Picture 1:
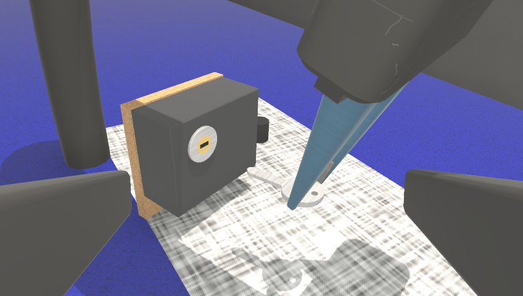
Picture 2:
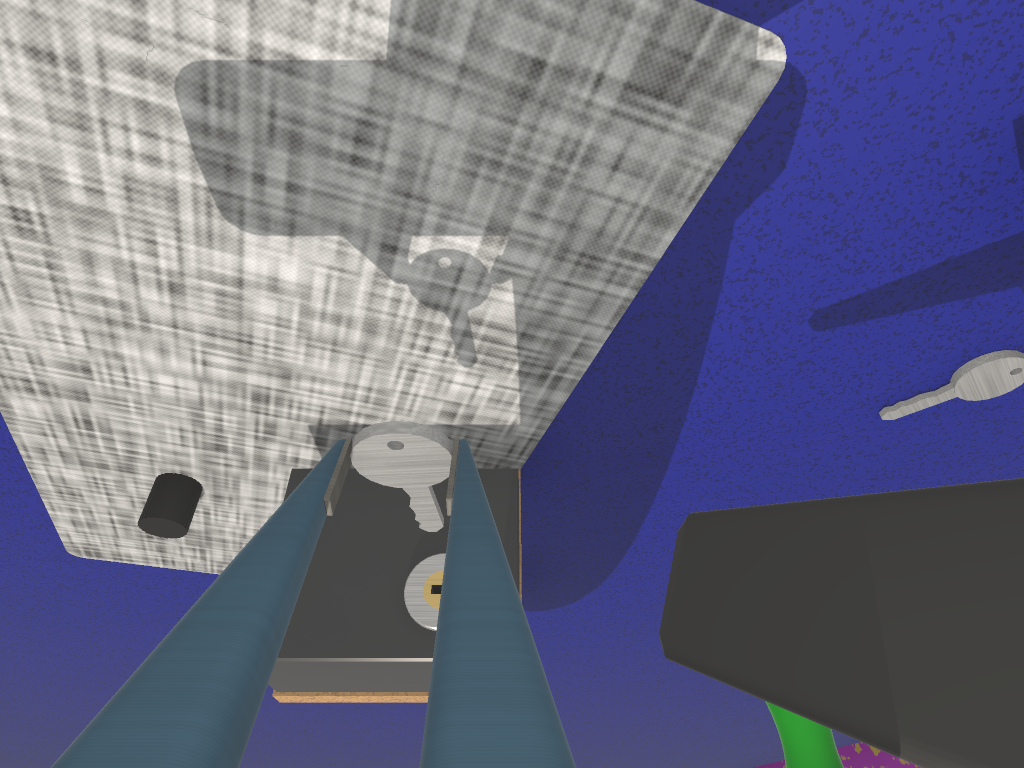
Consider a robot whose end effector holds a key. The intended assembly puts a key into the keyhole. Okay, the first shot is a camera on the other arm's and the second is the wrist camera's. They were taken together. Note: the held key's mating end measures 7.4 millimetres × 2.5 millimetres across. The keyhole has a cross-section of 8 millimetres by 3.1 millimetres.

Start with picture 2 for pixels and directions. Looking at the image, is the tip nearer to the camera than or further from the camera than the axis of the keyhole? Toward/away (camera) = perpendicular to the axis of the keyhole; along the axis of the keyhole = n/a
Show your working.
Picture 2: tip at (433, 528), keyhole at (443, 589)
Picture 1: tip at (247, 169), keyhole at (204, 144)
Let g be the gap along the axis, d the offset away from picture 2's camera, and s the offset to the right in picture 2
s ≈ 1.0 mm
In picture 2 it looks 17.5 mm out along the axis: 0.38 g + 0.93 d - 0.01 s = 17.5
In picture 1 it looks 31.4 mm out along the axis: 0.78 g + 0.52 d - 0.35 s = 31.4
Solving: g = 38.7 mm, d = 3.0 mm
Final answer: further
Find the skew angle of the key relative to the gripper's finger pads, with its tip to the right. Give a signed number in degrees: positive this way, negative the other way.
5
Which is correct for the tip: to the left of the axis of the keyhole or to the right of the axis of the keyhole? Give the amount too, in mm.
right, 1.0 mm
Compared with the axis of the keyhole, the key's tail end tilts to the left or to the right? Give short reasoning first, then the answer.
Tip at (433, 528)
50 mm back along its center line: (392, 430)
If it were straight, that would be at (412, 429)
The difference has a component of 19.2 px to the left
At about 4.37 px/mm, that's 19.2 / 4.37 = 4.4 mm
Its tail end leans asin(4.4 / 50) = 5° that way, so its tip points to the right
Final answer: left
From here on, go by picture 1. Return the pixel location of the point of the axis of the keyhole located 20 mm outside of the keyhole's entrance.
(226, 155)
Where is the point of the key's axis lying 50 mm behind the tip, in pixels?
(320, 198)
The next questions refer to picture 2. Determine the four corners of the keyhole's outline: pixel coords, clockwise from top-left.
(431, 585), (455, 585), (454, 594), (430, 594)
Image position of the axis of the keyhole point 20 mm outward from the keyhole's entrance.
(437, 565)
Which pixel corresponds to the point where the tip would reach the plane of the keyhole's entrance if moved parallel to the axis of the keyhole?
(443, 579)
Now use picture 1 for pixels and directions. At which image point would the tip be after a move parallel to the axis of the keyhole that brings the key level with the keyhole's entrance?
(204, 149)
